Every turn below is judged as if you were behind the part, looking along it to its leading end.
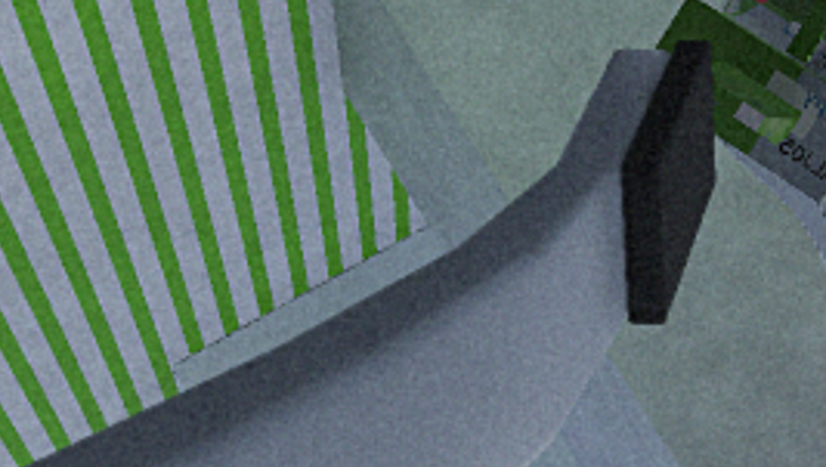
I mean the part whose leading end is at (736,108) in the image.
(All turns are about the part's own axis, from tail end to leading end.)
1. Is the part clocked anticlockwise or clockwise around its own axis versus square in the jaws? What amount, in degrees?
17° clockwise
